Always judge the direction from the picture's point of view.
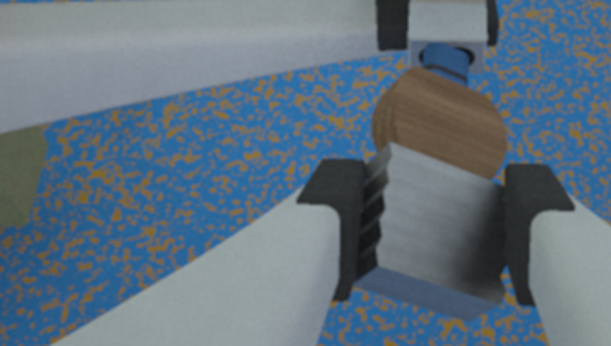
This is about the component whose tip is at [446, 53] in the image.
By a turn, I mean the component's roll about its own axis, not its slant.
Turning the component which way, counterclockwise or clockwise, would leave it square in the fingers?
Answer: Counterclockwise
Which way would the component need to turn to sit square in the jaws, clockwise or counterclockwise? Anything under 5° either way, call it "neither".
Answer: Counterclockwise
